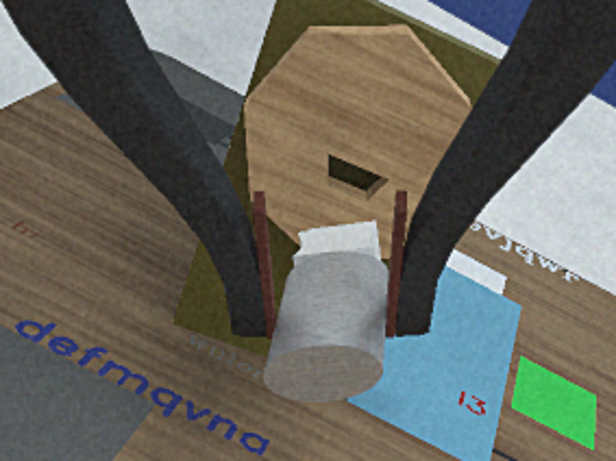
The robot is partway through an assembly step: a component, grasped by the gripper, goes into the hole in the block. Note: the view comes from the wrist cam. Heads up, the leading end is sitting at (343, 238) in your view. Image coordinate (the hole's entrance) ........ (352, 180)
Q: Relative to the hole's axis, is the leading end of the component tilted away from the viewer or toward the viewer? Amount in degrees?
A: Away, 1.9 deg

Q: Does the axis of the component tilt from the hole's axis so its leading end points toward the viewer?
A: No

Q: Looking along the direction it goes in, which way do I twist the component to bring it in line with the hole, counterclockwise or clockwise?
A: Twist it 31.5° clockwise.

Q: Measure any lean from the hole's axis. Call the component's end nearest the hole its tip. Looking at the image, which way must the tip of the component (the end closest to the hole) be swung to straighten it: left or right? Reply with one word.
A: left

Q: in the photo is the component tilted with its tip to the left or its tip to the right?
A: right

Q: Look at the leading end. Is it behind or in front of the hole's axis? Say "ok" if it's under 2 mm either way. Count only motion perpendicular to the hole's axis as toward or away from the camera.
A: Behind

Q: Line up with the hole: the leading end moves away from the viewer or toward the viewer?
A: Toward

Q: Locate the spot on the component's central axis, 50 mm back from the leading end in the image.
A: (327, 345)

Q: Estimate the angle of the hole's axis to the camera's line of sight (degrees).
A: 22.8 deg

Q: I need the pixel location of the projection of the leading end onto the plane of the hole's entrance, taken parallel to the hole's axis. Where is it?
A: (344, 202)

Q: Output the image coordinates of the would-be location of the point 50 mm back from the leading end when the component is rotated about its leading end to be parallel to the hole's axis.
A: (341, 352)
